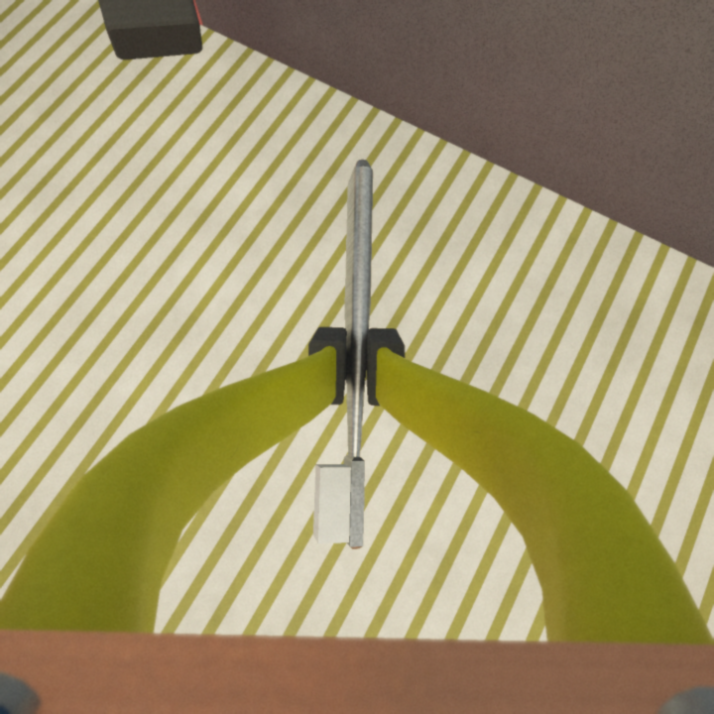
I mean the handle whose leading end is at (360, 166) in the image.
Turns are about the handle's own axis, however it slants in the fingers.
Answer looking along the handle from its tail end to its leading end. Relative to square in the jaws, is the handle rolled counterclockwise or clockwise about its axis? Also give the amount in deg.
Clockwise, 14.0°

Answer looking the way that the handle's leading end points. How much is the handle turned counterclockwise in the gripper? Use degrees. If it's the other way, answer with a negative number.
-14.0

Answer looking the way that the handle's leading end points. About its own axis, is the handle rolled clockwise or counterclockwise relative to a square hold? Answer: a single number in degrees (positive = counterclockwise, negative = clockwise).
-14.0
